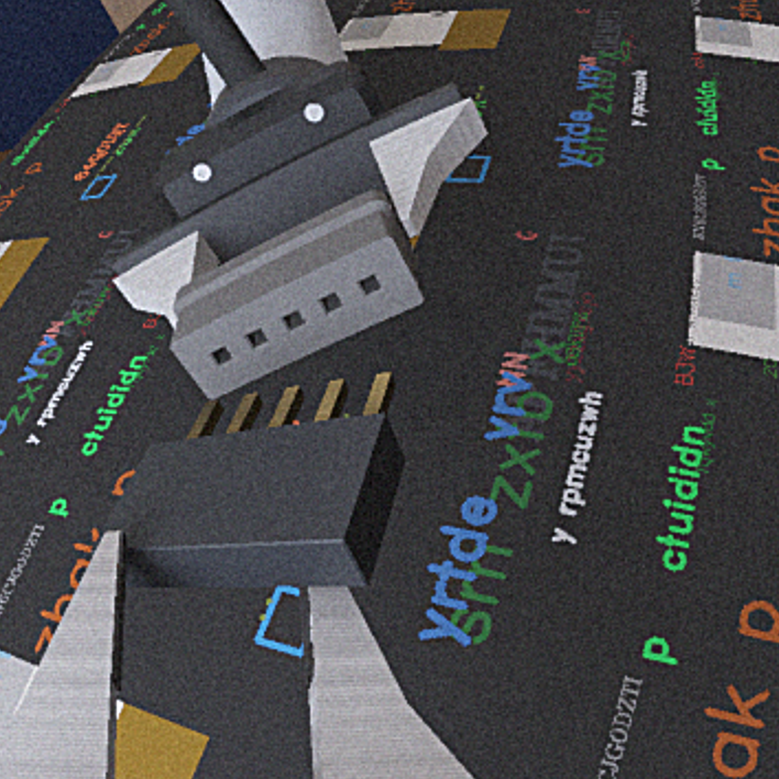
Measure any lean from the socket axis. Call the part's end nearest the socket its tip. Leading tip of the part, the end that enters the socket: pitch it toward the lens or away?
Away
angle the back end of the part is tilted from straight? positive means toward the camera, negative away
-8.2°
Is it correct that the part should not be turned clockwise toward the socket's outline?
Yes
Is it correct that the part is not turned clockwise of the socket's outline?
No
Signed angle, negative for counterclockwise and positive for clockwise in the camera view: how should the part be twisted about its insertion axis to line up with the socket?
-5.2°
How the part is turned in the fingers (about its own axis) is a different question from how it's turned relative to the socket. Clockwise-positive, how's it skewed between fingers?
-29.8°
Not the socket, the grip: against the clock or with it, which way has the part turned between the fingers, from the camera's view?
against
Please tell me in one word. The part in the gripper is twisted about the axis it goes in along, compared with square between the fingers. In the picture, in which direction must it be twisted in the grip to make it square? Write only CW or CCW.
CW
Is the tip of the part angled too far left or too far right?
Too far right
